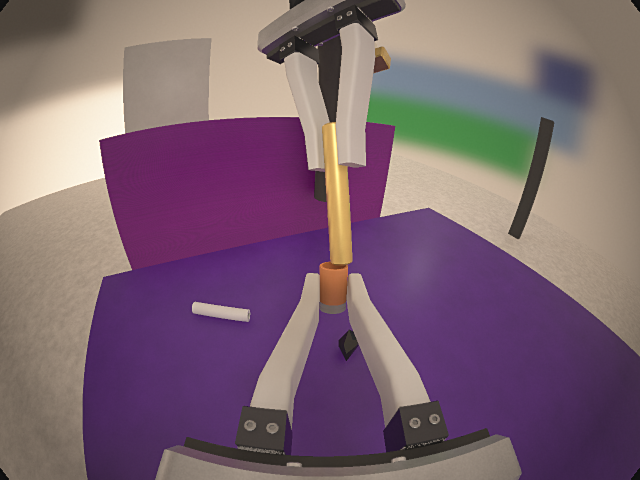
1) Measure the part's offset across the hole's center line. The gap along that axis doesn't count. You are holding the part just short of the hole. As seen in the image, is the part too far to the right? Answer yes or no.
Yes
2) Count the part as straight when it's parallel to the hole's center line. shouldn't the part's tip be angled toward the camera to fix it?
no
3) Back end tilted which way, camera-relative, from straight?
Away from the camera.
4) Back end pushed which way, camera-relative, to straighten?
Toward the camera.
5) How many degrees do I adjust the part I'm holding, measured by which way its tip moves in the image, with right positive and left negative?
-5°
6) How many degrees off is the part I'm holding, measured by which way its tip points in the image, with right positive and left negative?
5°
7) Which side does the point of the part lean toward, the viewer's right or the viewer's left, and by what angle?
The viewer's right, 5°
